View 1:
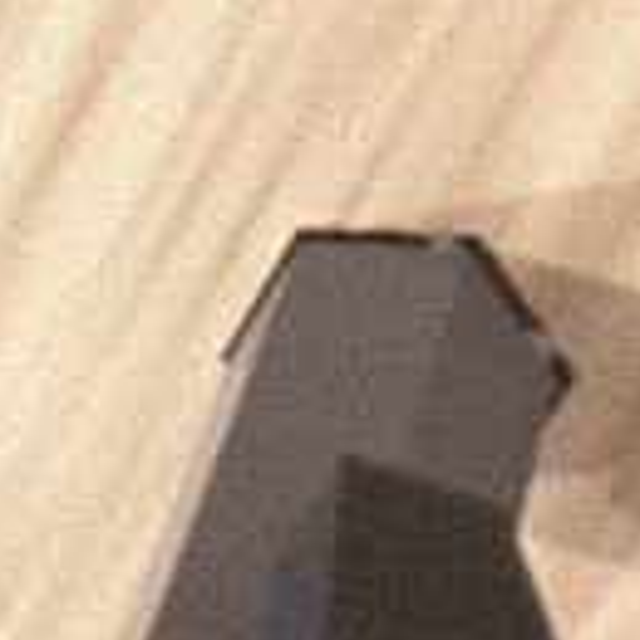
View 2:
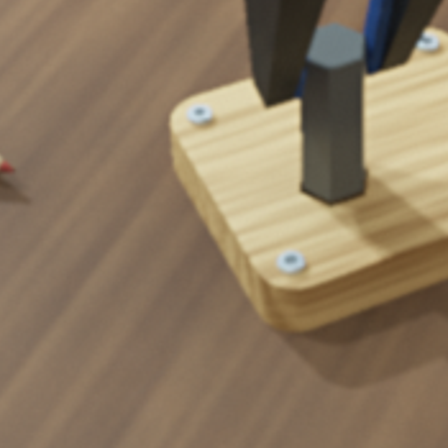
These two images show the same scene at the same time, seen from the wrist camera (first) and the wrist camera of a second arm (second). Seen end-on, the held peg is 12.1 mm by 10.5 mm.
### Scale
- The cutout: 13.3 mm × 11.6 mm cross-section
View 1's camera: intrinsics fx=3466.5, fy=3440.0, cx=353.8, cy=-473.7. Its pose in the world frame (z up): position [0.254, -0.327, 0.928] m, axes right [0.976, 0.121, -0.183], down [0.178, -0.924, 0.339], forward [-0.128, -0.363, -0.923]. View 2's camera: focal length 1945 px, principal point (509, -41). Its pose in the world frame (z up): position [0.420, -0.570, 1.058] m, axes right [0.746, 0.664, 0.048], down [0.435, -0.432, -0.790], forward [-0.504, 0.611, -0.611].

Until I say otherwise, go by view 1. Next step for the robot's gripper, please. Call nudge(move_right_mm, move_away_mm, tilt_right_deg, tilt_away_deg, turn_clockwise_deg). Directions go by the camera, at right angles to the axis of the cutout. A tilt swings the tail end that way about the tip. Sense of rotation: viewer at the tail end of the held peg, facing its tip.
nudge(0.2, 0.1, 0, 0, 0)
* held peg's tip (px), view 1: (392, 365)
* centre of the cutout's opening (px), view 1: (397, 367)
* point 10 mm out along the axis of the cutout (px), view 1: (346, 532)
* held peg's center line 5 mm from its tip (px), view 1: (366, 444)
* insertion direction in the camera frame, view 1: [0.18, -0.34, 0.92]
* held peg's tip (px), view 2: (333, 178)
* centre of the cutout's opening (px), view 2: (334, 180)
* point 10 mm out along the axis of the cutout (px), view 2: (333, 137)
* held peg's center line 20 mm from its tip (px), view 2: (332, 91)
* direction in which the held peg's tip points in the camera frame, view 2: [-0.05, 0.79, 0.61]
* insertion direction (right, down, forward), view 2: [-0.05, 0.79, 0.61]
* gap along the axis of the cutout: 0.2 mm
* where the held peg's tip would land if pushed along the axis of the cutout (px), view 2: (333, 179)
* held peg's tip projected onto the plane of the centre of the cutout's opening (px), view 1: (392, 362)
